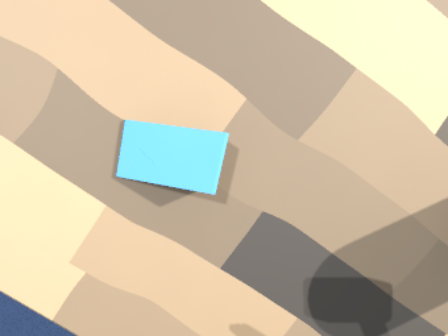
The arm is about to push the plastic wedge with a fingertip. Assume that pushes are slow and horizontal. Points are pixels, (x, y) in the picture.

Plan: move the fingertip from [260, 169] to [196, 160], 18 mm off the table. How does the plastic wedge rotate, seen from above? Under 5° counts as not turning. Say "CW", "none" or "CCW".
none
